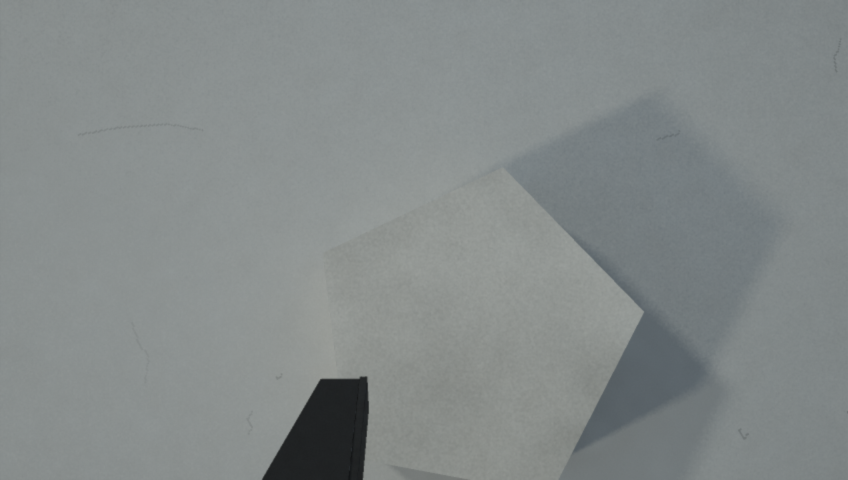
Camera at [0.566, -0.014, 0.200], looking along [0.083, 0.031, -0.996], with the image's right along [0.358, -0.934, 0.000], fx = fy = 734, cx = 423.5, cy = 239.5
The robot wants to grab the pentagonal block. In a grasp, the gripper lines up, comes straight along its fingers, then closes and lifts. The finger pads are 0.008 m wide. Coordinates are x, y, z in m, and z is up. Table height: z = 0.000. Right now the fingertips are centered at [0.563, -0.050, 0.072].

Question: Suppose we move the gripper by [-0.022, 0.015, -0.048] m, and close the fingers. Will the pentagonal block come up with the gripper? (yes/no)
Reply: no

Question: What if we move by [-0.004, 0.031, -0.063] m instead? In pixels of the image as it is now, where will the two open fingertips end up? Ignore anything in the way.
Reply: [270, 336] and [594, 338]

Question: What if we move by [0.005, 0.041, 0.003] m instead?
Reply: [155, 277] and [646, 281]

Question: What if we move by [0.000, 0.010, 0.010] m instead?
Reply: [303, 375] and [827, 379]

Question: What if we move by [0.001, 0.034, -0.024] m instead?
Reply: [225, 314] and [631, 316]

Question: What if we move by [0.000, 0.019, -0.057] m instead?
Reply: [315, 338] and [650, 340]
